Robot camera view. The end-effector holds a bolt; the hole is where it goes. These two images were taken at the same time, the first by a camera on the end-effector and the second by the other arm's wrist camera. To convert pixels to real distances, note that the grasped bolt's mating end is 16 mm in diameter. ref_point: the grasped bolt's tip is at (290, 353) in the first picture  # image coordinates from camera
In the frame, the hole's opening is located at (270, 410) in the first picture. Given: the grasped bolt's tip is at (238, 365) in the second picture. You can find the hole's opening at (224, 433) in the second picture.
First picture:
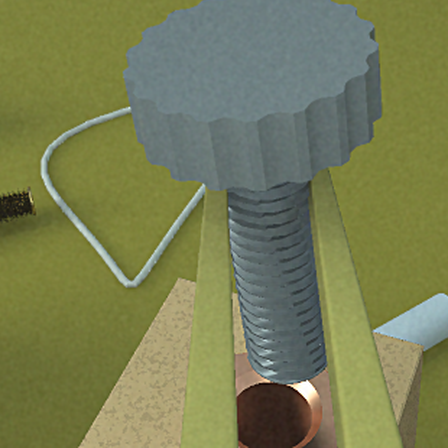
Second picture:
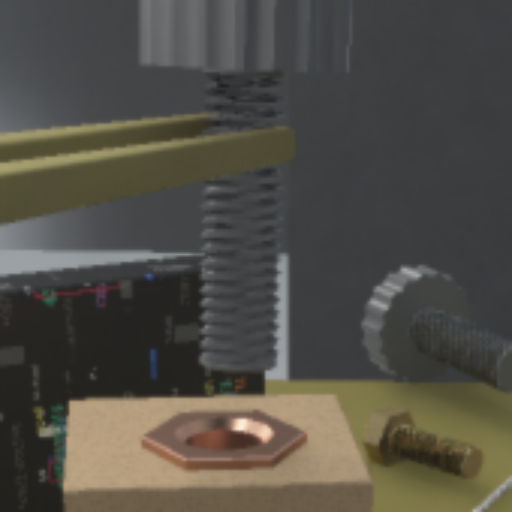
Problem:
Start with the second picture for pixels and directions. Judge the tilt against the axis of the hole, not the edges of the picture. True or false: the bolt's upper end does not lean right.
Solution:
false

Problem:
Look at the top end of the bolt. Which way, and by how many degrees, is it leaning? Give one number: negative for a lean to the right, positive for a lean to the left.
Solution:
-2°

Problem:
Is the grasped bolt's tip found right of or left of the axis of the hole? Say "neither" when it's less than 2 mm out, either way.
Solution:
Right

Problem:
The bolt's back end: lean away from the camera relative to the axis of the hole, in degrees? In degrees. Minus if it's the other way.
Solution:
5

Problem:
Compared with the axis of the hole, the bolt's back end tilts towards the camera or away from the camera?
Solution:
Away

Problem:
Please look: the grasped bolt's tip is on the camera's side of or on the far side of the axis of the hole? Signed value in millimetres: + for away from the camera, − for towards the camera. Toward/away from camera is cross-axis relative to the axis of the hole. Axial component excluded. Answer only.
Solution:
-3
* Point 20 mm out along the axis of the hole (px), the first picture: (266, 343)
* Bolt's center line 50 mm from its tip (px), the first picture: (260, 134)
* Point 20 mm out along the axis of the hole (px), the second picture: (222, 336)
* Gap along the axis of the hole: 15 mm
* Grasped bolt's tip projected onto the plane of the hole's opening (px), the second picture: (239, 438)
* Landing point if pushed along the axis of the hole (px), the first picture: (292, 403)

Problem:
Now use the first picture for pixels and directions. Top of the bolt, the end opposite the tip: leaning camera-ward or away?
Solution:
Away
